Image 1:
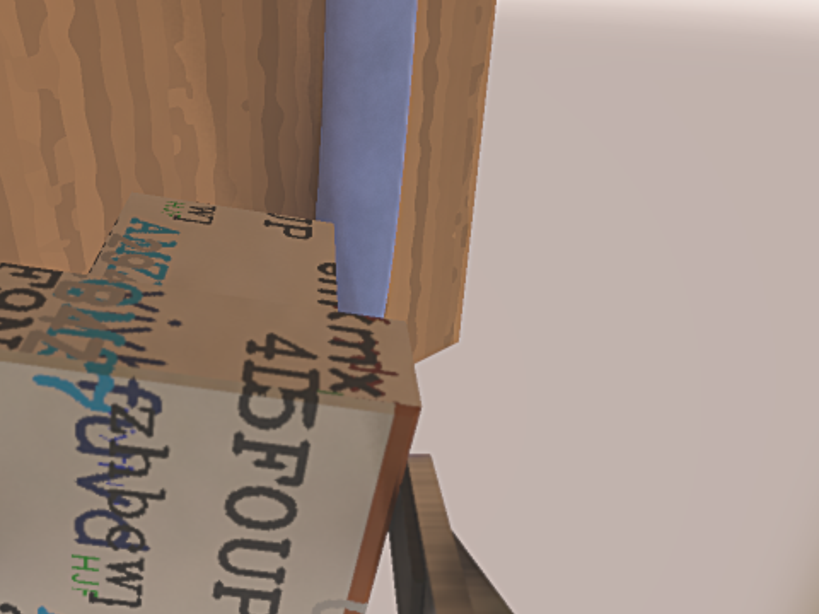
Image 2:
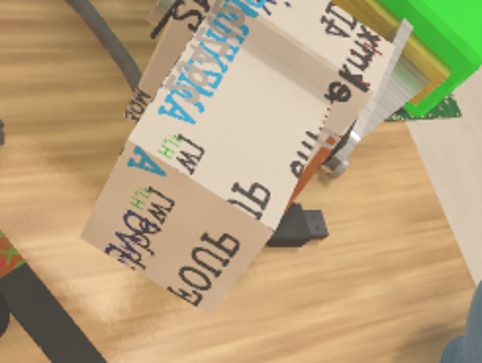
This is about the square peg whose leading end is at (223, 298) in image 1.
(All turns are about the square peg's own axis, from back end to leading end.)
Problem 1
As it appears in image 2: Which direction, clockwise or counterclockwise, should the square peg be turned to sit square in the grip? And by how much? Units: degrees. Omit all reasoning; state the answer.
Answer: 9 deg clockwise

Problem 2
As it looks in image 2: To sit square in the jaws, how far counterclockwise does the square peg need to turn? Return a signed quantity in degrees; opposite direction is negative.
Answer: -9
